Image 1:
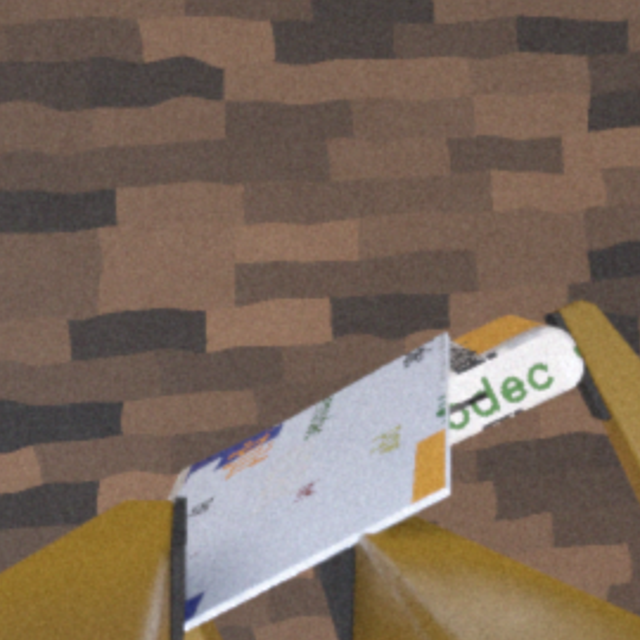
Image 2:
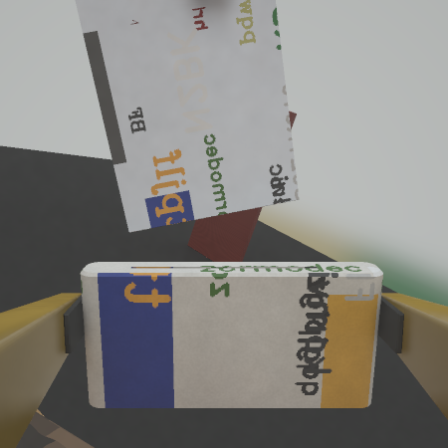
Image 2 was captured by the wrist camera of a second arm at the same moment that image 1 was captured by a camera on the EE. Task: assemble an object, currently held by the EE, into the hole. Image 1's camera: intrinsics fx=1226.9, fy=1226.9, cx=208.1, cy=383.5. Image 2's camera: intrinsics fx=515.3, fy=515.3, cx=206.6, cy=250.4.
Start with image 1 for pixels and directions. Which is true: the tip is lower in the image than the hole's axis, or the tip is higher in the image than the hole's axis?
Higher
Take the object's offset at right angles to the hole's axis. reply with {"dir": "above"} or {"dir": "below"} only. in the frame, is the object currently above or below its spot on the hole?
{"dir": "above"}
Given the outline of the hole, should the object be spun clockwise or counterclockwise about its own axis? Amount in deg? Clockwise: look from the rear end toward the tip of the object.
5 degrees clockwise
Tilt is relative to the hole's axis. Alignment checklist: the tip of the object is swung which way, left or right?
right
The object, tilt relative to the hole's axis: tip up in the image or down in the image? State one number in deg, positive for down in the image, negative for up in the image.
-8
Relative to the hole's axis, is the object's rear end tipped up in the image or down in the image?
Down
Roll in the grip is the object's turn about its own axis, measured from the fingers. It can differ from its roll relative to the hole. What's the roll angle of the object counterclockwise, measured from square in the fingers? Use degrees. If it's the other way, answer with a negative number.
33
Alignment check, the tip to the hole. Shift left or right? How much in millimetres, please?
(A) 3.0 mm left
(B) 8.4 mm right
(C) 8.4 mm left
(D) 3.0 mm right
B
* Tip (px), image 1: (315, 407)
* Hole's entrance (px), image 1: (356, 455)
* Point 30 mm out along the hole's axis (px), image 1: (367, 485)
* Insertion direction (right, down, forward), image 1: [0.06, -0.11, 0.99]
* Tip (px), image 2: (214, 215)
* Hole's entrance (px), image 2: (224, 267)
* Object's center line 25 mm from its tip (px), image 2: (200, 135)
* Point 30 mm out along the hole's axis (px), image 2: (224, 164)
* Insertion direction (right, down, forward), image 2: [0.00, 0.96, 0.26]
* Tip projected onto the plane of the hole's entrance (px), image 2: (214, 254)
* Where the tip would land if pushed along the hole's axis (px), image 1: (313, 398)
